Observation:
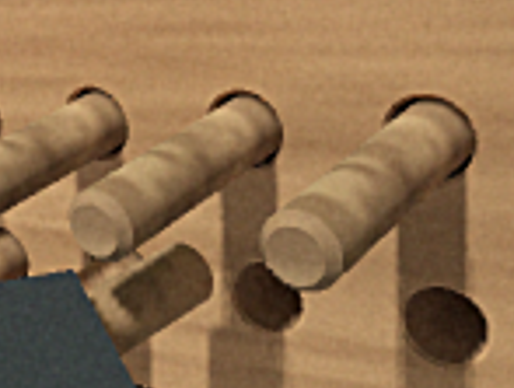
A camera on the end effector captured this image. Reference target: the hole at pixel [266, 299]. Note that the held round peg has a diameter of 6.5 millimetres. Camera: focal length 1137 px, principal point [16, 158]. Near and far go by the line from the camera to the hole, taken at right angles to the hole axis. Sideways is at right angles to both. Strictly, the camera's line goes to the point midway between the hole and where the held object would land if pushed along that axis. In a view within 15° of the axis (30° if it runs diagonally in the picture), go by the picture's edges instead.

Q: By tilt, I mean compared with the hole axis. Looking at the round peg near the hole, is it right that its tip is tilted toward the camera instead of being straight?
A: Yes

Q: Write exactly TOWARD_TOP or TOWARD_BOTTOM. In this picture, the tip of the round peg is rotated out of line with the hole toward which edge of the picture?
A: TOWARD_BOTTOM

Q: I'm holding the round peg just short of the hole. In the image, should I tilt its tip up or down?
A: Up

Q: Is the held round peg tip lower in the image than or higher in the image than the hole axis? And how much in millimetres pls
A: higher, 6.8 mm

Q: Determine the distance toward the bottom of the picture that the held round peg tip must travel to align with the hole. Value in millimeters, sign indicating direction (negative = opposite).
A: 6.8

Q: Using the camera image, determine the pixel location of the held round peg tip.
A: [192, 270]

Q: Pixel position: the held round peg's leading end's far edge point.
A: [180, 281]

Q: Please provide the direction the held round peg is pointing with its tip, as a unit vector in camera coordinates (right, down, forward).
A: [0.72, -0.32, 0.62]

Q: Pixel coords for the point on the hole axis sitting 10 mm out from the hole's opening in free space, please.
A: [216, 343]

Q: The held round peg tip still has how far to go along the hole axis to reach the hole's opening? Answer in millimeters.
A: 7.3 mm

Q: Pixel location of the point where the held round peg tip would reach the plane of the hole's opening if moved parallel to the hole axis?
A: [229, 241]
